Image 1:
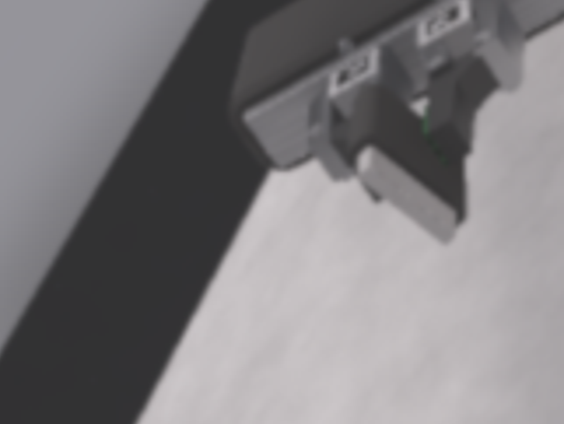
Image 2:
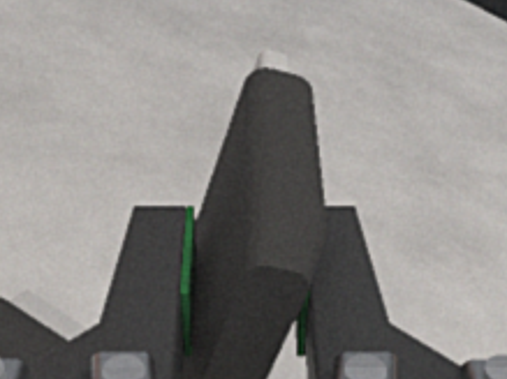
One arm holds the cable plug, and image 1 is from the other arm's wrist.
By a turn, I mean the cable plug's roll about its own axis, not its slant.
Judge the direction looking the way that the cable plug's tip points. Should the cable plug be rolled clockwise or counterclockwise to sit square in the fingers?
Counterclockwise
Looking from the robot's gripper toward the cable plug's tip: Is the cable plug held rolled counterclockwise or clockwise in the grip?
Clockwise
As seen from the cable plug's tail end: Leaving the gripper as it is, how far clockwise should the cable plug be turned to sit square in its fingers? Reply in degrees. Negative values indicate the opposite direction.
-17
